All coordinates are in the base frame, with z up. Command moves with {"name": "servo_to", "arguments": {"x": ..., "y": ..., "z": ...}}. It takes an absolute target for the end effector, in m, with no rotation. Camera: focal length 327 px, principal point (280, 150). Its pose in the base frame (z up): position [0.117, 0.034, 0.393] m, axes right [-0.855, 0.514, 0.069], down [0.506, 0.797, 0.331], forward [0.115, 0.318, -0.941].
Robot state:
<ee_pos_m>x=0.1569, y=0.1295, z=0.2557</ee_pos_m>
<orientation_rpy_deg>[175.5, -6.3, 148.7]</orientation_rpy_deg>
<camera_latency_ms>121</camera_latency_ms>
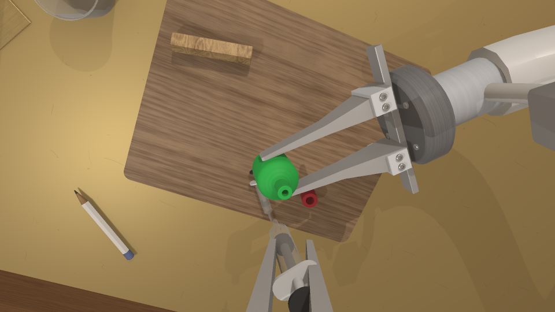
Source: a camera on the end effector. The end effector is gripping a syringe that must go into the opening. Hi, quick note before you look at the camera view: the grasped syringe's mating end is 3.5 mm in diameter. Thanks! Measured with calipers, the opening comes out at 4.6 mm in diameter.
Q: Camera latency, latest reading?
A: 121 ms

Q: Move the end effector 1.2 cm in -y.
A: {"name": "servo_to", "arguments": {"x": 0.1569, "y": 0.1175, "z": 0.2557}}

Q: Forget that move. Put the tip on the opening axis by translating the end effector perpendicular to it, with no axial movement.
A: {"name": "servo_to", "arguments": {"x": 0.1428, "y": 0.1255, "z": 0.2536}}
